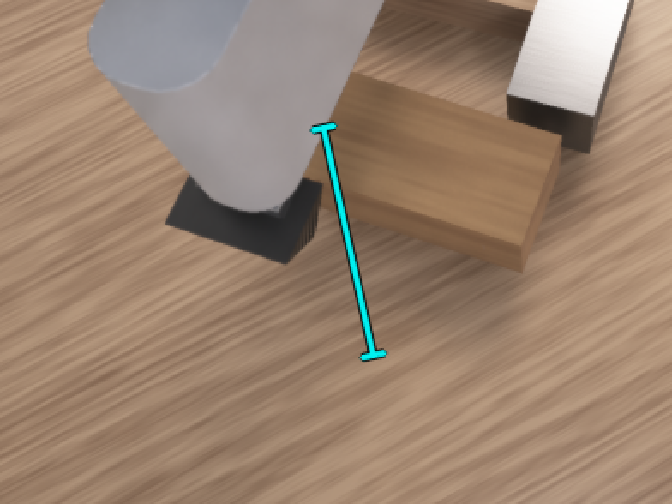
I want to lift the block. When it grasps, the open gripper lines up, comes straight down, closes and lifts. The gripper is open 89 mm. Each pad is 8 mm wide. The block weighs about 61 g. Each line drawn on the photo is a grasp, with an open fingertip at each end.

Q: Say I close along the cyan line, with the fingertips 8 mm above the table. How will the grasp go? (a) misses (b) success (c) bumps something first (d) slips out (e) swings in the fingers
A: d
